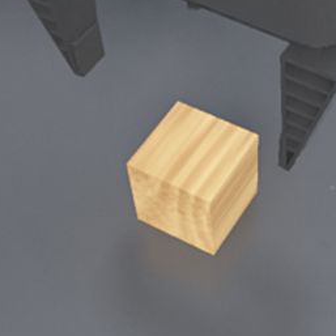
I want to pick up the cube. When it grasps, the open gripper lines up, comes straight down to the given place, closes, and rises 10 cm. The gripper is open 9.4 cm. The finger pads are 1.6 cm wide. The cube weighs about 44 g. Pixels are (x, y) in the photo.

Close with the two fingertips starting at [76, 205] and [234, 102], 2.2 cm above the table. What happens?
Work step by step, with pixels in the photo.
Way in: clear.
The fingers overlap it by 2.0 cm from their tips.
They meet a corner or a slope.
That's too steep for friction to hold.
Answer: It slips out as the fingers close.
